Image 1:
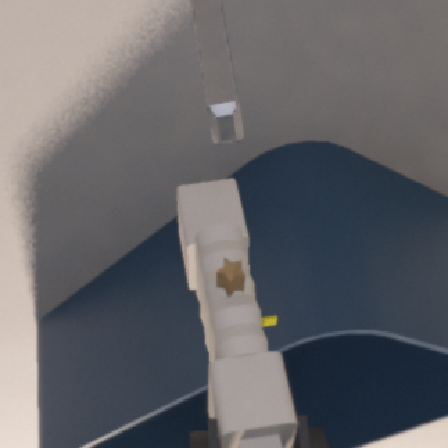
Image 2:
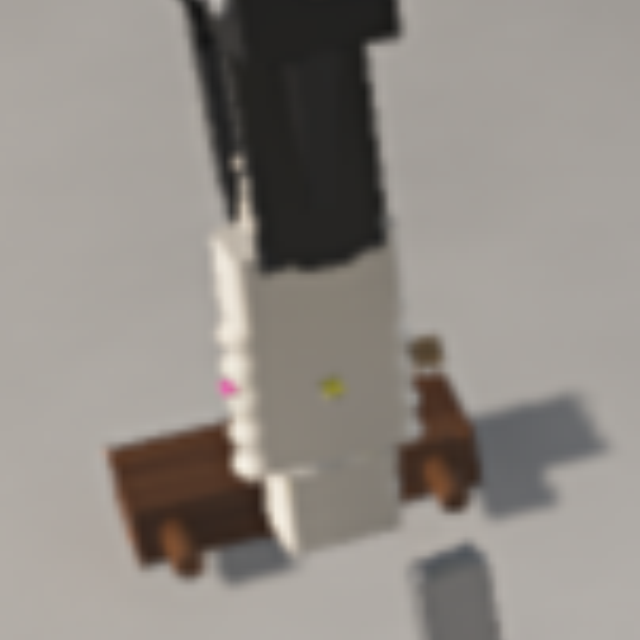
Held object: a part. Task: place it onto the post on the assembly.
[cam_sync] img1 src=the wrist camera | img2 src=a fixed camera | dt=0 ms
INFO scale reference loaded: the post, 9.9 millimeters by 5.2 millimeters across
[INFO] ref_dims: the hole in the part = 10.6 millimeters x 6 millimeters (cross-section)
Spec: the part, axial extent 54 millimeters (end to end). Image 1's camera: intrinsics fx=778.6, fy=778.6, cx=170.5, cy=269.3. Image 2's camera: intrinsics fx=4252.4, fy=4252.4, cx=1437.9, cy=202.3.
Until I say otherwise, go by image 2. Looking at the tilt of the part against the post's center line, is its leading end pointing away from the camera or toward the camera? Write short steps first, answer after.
Leading end at (337, 525)
30 mm back along its center line: (315, 321)
If it were straight, that would be at (299, 319)
The difference has a component of 4.1 px toward the camera
At about 3.52 px/mm, that's 4.1 / 3.52 = 1.2 mm
Its tail end leans asin(1.2 / 30) = 2° that way, so its leading end points away from the camera
Answer: away
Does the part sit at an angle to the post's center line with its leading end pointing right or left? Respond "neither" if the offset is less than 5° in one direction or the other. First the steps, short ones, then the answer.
Leading end at (337, 525)
30 mm back along its center line: (315, 321)
If it were straight, that would be at (299, 319)
The difference has a component of 14.8 px right
At about 8.26 px/mm, that's 14.8 / 8.26 = 1.8 mm
Its tail end leans asin(1.8 / 30) = 3° that way, so its leading end points left
Answer: neither
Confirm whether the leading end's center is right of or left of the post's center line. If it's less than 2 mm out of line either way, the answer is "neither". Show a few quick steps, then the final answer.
Leading end at (337, 525), post at (445, 555)
Gap along the axis ≈ 6.5 mm
Pushed straight on, it lands at (345, 569)
Its miss has a component of 101.2 px left
Scale that way ≈ 7.98 px/mm
Offset = 101.2 / 7.98 = 12.7 mm
Answer: left
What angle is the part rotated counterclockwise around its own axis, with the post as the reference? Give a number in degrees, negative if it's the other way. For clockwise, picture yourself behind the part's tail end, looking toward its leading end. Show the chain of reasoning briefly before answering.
Across its leading end, its midline runs from (281, 539) to (392, 511)
Matched to the post, that would run from (284, 542) to (389, 508)
So it's rolled about 7° clockwise
Answer: -7
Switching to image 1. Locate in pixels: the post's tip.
(226, 129)
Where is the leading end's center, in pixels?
(206, 206)
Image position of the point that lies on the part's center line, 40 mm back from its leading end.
(252, 430)
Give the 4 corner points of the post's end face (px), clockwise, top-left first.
(212, 115), (235, 111), (240, 142), (218, 146)
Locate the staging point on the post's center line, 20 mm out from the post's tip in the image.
(244, 236)
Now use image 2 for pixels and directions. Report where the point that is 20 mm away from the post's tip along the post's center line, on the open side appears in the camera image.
(422, 420)
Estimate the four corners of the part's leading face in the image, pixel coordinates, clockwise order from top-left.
(270, 521), (380, 494), (404, 529), (293, 557)
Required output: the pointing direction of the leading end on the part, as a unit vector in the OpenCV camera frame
[-0.03, 0.89, 0.46]
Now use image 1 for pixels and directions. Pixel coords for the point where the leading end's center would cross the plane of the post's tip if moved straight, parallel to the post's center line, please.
(201, 175)
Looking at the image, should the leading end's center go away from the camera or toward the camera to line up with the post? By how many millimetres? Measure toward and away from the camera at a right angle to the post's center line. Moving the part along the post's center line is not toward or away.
toward, 11.6 mm
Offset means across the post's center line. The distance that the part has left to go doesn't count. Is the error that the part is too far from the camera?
Yes
